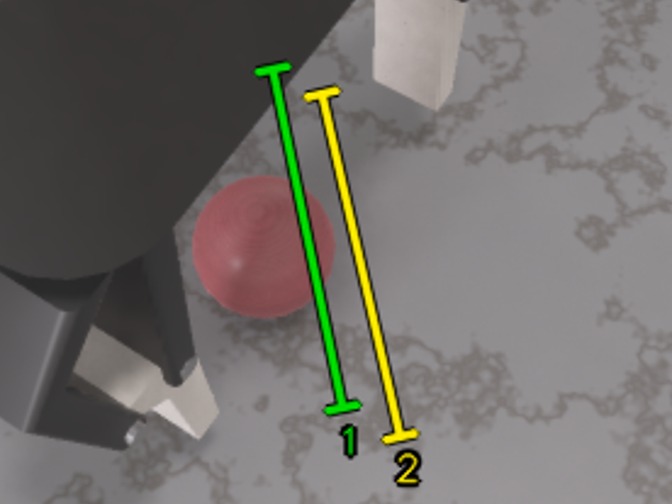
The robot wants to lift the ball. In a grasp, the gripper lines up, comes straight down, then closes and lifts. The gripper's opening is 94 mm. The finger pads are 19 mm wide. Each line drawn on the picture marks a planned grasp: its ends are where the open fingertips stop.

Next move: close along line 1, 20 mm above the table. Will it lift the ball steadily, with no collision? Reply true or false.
true
